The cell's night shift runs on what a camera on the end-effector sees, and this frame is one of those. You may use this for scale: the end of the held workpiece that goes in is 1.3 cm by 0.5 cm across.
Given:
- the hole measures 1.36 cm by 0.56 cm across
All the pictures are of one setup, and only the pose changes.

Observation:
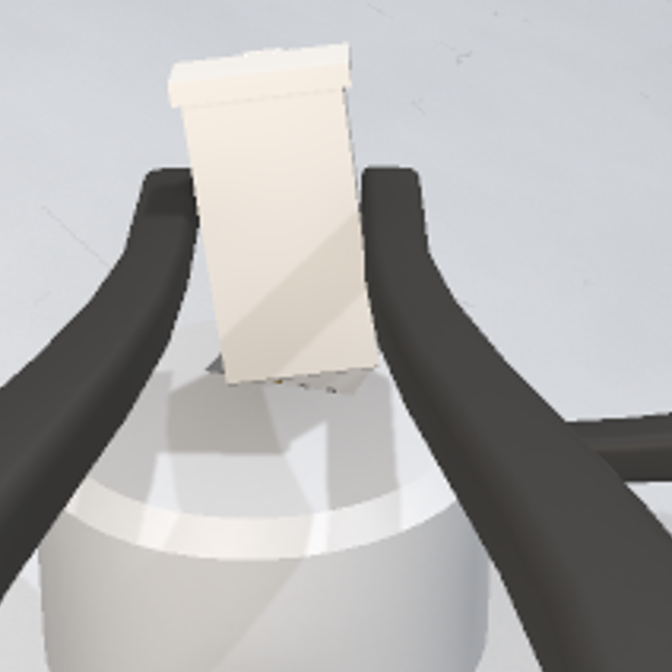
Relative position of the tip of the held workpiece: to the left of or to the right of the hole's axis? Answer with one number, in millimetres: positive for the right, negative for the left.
1.3
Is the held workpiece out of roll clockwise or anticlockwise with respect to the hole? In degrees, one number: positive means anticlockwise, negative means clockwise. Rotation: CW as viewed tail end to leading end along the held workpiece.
19
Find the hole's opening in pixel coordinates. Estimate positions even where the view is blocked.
(289, 368)
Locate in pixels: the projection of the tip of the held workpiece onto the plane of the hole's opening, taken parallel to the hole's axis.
(304, 374)

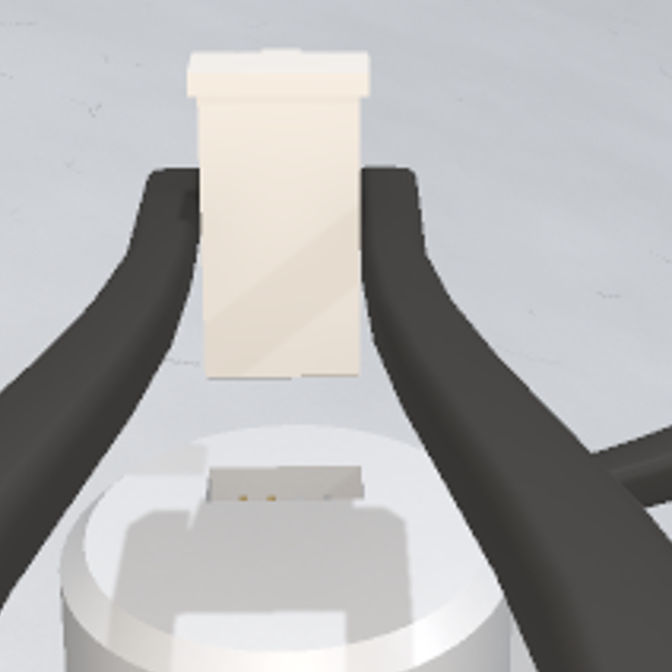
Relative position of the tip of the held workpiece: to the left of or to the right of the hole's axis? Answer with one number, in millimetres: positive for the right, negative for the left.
0.0
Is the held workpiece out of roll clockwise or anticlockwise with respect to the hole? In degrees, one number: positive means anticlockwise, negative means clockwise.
0
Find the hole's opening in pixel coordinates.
(285, 483)
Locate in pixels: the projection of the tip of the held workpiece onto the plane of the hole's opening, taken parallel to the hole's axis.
(285, 483)

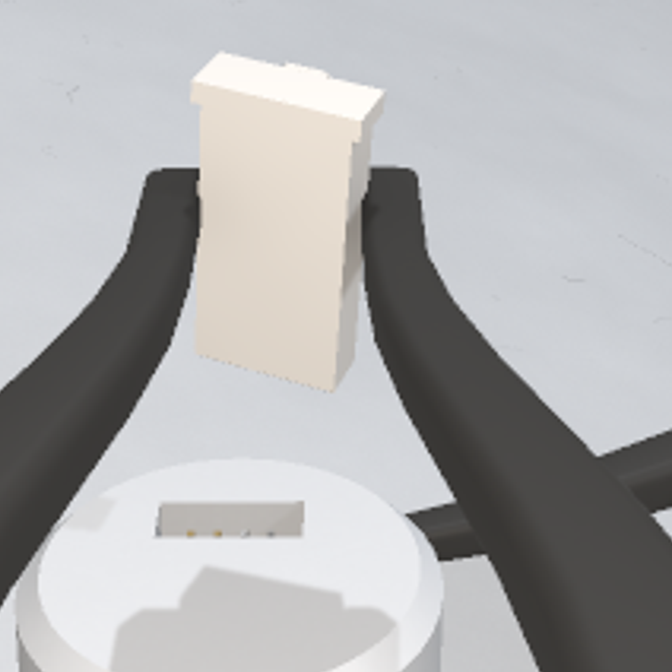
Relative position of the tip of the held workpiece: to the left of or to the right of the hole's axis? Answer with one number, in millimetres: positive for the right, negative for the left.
4.1
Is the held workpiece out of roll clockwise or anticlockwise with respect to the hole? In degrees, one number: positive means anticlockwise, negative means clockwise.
-21
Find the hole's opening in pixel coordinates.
(230, 519)
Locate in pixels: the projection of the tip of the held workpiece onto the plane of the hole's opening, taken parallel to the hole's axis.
(275, 541)

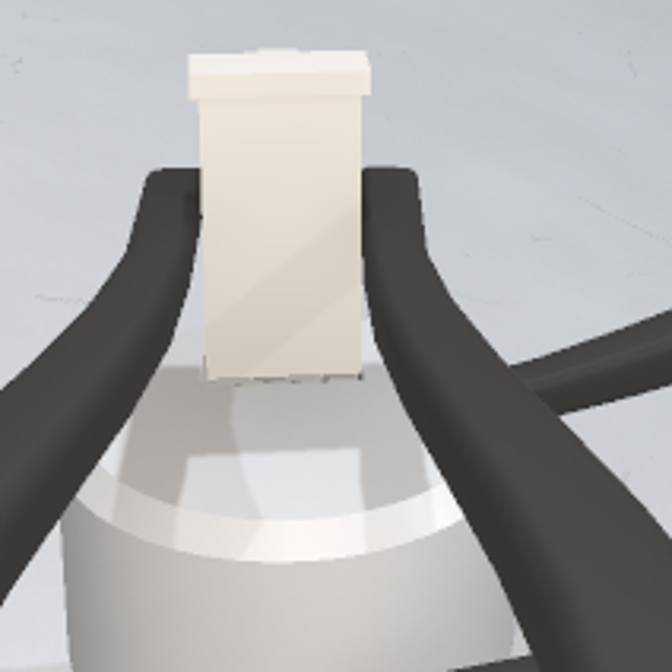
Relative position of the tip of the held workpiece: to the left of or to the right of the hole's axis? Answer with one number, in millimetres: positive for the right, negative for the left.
0.1
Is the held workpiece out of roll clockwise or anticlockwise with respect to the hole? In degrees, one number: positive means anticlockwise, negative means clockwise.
0
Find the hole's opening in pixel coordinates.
(281, 367)
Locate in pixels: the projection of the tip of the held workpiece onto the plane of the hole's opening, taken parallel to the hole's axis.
(283, 367)

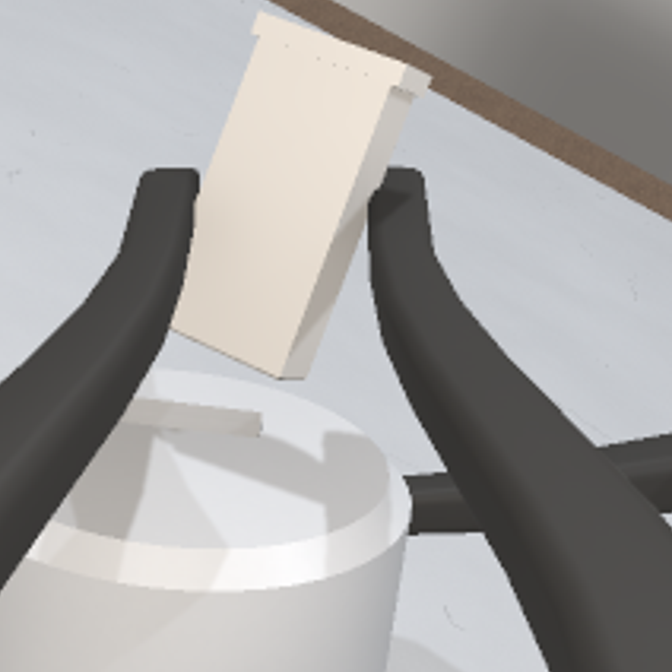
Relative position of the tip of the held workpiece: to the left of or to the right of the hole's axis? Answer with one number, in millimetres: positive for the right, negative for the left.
3.1
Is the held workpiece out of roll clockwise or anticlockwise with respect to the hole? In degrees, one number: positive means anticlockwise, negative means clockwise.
-30
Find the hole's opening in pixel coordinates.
(180, 415)
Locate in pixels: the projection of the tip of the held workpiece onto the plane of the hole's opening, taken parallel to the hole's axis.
(217, 422)

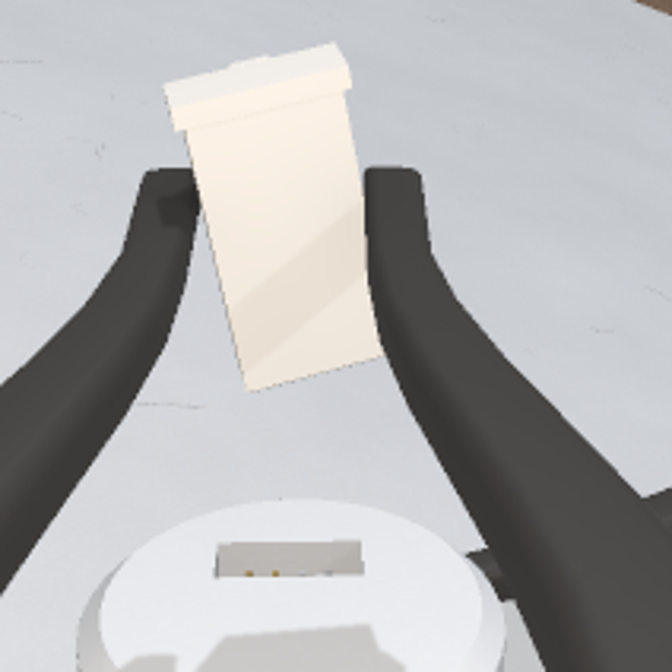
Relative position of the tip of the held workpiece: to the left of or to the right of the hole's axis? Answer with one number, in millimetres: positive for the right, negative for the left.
2.6
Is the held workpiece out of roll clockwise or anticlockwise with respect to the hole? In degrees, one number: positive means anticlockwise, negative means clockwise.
11
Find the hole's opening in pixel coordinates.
(288, 558)
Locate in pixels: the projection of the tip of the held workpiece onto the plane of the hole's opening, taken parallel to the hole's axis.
(317, 583)

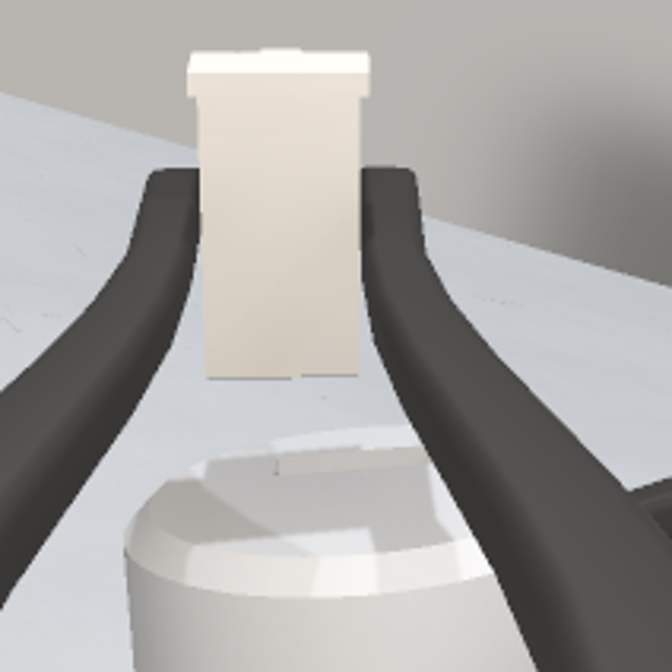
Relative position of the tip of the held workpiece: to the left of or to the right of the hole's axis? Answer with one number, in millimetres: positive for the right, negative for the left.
-5.6
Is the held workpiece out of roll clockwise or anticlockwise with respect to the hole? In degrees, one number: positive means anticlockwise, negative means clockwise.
0
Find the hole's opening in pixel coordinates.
(356, 459)
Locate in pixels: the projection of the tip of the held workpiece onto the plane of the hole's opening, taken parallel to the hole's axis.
(289, 449)

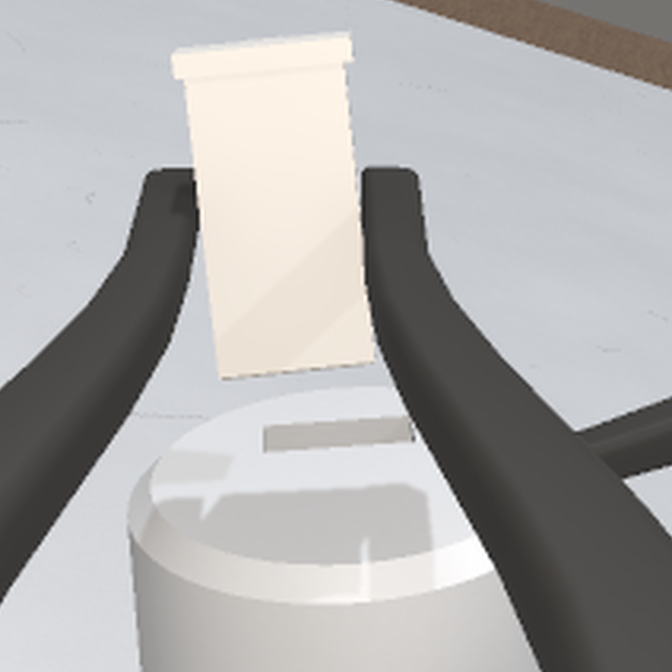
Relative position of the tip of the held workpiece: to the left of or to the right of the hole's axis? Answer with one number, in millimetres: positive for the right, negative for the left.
-3.2
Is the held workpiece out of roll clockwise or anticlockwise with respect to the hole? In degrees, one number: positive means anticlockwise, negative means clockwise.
-2
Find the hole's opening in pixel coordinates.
(338, 433)
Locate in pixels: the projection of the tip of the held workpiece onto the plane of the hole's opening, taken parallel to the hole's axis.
(305, 480)
